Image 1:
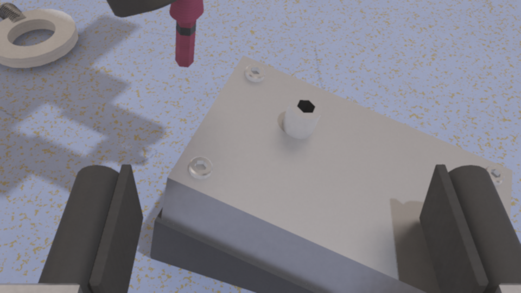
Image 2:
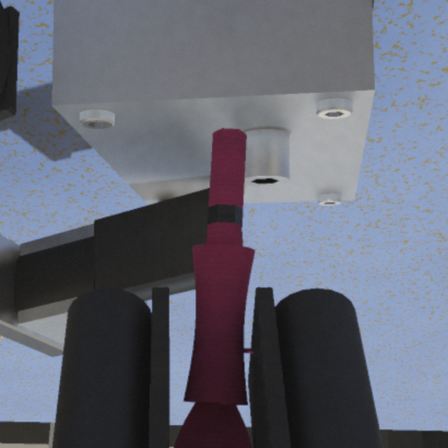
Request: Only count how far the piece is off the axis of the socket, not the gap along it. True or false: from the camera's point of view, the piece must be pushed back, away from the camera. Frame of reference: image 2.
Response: True

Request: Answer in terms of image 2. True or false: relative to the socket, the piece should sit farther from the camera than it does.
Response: True

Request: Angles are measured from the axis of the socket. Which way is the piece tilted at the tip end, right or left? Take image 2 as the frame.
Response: Right

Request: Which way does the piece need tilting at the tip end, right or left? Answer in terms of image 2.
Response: Left

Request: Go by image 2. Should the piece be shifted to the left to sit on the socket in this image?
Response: No

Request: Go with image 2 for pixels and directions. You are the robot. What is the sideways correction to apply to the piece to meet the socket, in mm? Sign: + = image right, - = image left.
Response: +5.0 mm

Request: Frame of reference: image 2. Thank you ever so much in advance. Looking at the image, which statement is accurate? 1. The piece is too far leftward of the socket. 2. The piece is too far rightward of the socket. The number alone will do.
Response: 1

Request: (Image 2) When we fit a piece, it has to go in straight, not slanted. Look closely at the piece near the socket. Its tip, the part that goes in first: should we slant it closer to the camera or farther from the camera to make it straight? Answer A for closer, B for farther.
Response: A

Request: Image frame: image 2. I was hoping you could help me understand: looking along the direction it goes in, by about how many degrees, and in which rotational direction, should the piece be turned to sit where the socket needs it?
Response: 9° counterclockwise

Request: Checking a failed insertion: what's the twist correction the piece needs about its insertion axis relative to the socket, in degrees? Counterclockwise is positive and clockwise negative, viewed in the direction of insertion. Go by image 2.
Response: 9°

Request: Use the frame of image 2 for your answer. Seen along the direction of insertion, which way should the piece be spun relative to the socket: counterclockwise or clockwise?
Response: It should be spun counterclockwise.
